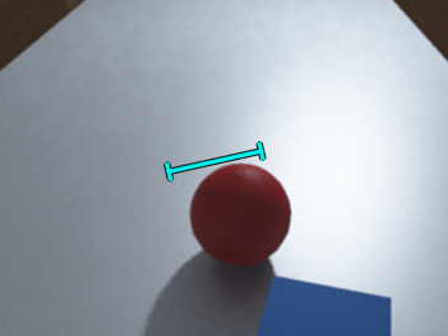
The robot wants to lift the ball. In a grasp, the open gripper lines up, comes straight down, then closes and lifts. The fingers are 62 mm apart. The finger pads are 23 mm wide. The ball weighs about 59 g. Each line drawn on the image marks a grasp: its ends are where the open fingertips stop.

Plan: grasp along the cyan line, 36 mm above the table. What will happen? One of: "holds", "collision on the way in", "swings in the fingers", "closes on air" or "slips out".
closes on air
